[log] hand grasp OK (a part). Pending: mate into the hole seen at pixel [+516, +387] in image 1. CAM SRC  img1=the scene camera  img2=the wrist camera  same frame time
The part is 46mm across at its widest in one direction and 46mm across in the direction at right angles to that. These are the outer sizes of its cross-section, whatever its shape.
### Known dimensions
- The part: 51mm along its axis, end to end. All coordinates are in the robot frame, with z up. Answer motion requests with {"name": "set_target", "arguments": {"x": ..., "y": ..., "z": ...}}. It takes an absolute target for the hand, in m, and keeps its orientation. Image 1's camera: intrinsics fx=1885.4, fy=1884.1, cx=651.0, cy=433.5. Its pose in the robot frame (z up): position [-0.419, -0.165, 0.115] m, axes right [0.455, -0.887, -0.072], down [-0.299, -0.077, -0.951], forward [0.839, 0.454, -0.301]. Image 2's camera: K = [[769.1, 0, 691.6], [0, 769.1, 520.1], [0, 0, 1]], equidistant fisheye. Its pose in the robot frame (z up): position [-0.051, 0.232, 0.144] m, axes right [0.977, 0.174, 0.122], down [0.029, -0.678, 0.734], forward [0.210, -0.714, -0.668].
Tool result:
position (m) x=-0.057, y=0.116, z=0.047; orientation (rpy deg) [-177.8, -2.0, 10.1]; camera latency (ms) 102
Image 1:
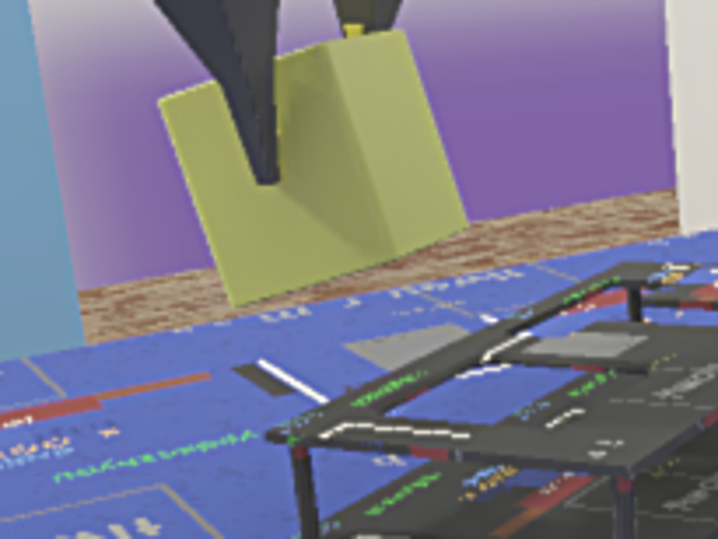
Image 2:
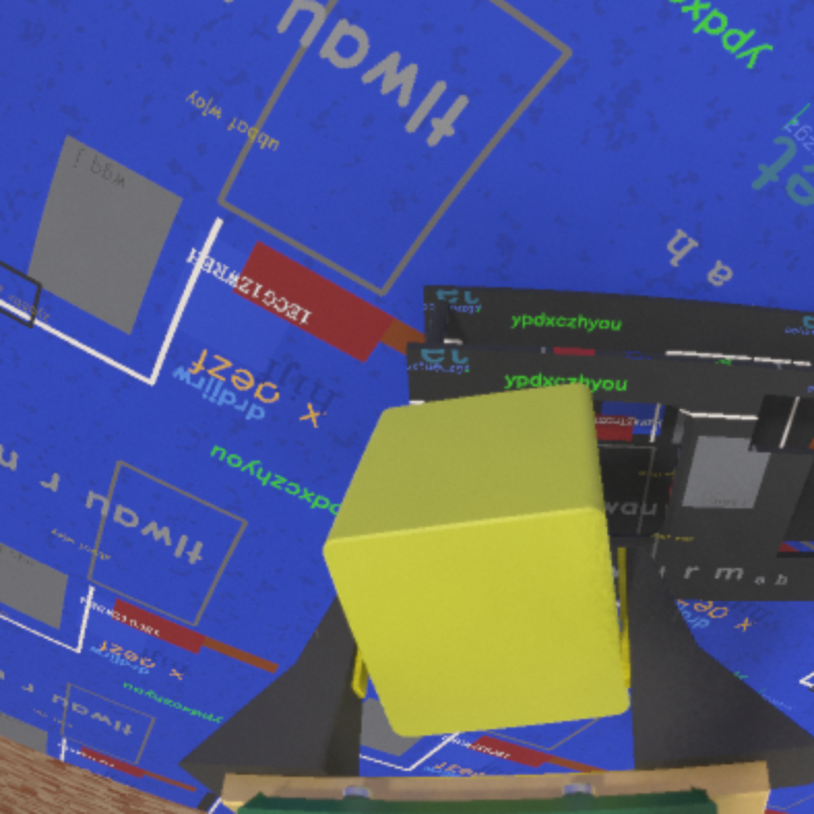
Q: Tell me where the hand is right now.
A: x=-0.057, y=0.116, z=0.047
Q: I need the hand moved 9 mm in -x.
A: {"name": "set_target", "arguments": {"x": -0.066, "y": 0.116, "z": 0.047}}
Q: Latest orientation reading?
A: [-177.8, -2.0, 10.1]
